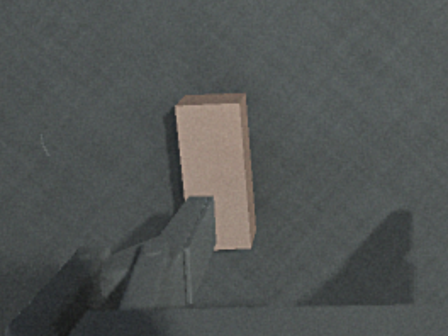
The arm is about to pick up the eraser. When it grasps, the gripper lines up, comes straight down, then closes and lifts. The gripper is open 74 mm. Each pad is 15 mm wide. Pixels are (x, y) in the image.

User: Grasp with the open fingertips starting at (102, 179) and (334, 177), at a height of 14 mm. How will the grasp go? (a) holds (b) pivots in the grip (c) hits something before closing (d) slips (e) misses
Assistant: e
